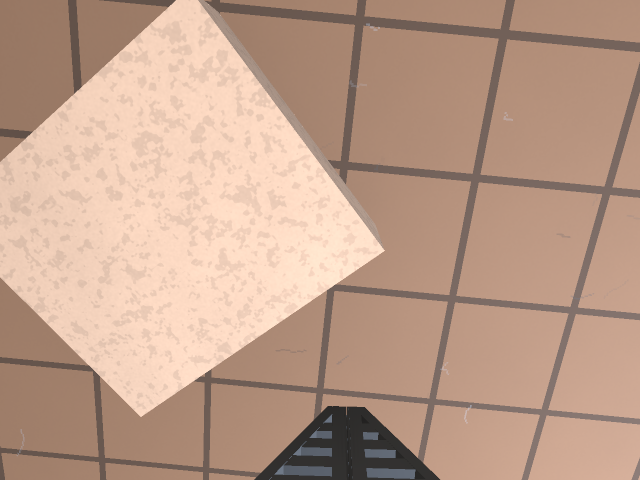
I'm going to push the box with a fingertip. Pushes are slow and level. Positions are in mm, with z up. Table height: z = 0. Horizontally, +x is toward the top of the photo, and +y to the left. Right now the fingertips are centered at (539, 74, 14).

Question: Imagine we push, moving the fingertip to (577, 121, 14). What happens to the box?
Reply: It slides, and turns clockwise by about 25° (seen from above).

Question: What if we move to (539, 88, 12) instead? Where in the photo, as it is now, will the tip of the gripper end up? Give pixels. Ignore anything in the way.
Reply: (296, 411)

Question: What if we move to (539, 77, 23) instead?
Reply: (335, 440)
